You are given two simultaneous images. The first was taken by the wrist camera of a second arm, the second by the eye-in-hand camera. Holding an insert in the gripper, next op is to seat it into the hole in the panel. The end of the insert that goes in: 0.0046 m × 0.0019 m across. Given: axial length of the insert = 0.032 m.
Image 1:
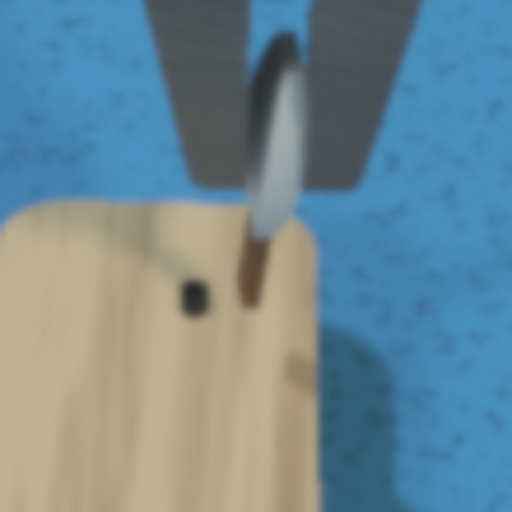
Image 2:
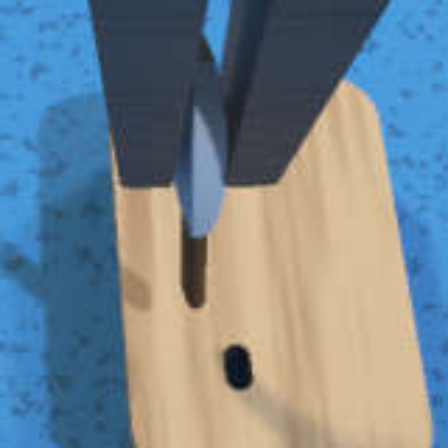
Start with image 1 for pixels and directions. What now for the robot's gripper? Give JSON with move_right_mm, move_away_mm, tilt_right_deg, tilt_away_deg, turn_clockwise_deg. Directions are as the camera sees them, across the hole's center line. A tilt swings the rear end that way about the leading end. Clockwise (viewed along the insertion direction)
{"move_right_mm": -5.1, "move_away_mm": 5.5, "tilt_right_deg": -5, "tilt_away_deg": 9, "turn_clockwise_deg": 10}
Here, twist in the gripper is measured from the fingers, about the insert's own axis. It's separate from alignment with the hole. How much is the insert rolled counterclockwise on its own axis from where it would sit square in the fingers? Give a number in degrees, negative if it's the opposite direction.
9.6
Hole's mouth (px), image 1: [194, 298]
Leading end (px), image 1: [248, 292]
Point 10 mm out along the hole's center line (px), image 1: [194, 219]
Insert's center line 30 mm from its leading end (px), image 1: [286, 71]
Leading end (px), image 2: [192, 293]
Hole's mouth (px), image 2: [238, 367]
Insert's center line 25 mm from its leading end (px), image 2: [196, 109]
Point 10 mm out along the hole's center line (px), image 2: [252, 316]
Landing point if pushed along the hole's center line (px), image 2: [185, 324]
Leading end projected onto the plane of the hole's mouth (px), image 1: [246, 338]
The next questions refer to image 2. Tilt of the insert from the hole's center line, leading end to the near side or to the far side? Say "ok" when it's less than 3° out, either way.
Near side
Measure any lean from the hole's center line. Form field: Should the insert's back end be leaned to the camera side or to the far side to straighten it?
The back end should be leaned 7.2° to the camera side.
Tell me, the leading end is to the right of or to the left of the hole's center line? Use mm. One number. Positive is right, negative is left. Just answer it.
-6.5
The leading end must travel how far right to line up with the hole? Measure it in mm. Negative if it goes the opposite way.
6.5
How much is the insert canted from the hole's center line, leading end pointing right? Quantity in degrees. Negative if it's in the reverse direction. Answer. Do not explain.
7.8
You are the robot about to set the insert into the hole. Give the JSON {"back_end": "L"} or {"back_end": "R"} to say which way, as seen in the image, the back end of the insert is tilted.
{"back_end": "L"}
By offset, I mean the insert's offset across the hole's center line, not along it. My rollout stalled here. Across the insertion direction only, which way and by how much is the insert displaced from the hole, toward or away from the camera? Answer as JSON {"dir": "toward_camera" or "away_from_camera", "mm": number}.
{"dir": "away_from_camera", "mm": 3.7}
